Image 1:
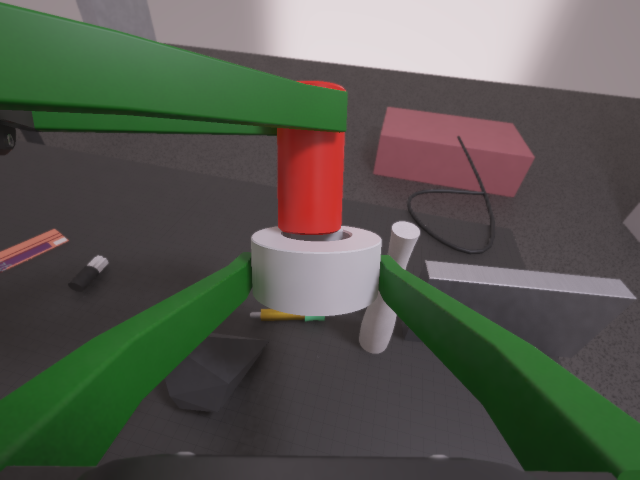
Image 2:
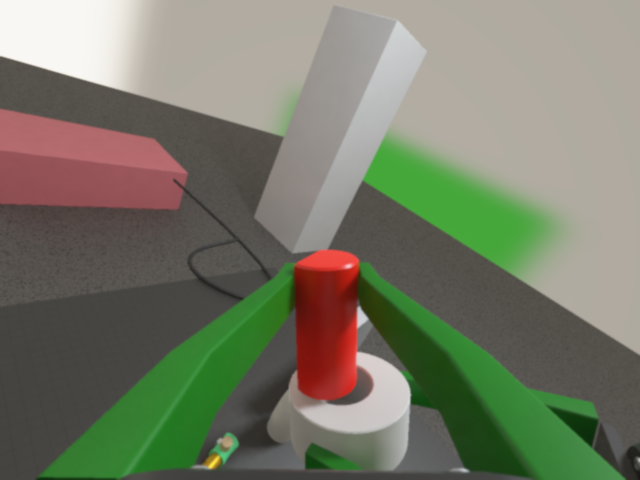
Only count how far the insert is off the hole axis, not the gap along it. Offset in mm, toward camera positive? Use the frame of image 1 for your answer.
-7 mm
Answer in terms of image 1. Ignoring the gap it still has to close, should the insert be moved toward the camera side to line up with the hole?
Yes
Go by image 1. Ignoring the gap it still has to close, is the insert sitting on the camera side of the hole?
No
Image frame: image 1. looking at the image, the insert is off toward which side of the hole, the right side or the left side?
the left side
